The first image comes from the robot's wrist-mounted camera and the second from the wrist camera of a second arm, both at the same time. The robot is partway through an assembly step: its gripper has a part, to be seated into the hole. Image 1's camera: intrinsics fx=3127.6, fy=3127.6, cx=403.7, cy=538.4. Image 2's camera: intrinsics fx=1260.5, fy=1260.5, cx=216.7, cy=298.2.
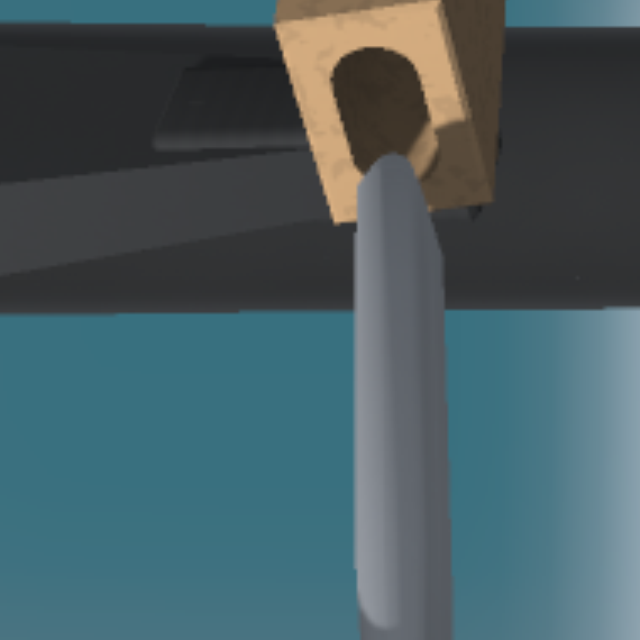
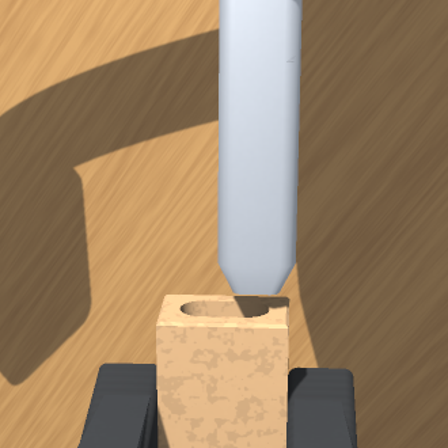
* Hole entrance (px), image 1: x=385, y=118
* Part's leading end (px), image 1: x=399, y=189
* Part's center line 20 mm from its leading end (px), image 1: x=402, y=389
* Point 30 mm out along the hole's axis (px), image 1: x=353, y=428
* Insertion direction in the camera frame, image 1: [0.06, -0.71, 0.70]
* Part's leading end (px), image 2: x=256, y=292
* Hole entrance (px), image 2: x=224, y=308
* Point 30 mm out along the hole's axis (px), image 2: x=224, y=83
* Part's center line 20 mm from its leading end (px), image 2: x=258, y=141
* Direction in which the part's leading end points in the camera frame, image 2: [-0.01, 0.96, 0.28]
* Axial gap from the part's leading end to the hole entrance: 2.4 mm
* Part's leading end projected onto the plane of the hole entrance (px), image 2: x=255, y=309
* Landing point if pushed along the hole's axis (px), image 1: x=401, y=166
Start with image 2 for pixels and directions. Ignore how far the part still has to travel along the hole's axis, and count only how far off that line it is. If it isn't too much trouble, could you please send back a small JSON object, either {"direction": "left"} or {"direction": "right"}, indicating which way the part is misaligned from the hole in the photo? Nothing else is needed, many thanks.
{"direction": "right"}
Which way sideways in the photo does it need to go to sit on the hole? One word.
left
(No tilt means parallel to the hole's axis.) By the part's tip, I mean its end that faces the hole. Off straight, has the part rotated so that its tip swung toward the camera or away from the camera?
Toward the camera
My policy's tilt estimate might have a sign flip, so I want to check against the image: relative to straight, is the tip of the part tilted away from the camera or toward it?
The tip is tilted toward the camera.
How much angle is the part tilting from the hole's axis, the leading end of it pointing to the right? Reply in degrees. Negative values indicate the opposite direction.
0
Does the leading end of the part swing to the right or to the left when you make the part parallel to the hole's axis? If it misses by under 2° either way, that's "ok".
ok
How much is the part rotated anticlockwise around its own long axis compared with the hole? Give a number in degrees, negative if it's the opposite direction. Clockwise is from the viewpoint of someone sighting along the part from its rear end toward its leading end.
1
